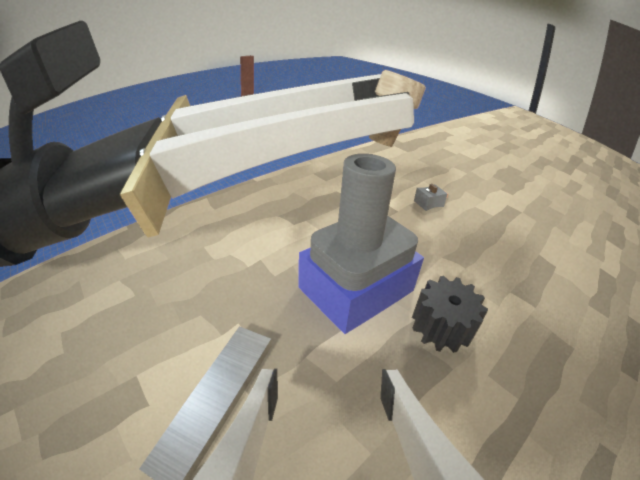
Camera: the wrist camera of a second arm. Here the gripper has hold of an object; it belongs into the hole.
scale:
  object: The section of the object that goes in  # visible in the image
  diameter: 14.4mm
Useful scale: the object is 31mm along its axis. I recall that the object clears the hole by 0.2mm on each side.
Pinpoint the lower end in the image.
(380, 141)
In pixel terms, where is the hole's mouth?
(370, 163)
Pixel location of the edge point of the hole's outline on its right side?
(386, 166)
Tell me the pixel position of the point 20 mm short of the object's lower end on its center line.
(396, 100)
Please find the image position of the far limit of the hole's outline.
(371, 157)
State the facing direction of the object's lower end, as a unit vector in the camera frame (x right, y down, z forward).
[-0.30, 0.84, 0.45]
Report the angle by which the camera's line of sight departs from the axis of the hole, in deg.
66
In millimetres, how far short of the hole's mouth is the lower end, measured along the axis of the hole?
10 mm
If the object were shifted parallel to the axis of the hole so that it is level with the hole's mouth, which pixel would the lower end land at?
(377, 162)
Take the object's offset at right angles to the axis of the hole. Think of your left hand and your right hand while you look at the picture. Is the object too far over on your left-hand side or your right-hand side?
It's too far over on the right-hand side.
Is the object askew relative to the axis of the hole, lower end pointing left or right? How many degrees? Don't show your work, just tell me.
13 degrees left
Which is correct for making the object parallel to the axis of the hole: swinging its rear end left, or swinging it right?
Left
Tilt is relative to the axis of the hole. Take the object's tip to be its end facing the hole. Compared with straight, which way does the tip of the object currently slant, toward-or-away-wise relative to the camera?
Toward the camera
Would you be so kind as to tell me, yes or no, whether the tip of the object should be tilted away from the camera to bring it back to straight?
Yes
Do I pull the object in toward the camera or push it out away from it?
Pull it in toward the camera, 3 mm.
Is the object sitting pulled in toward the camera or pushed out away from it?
Pushed out away from the camera, 3 mm.
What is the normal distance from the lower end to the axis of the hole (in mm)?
4
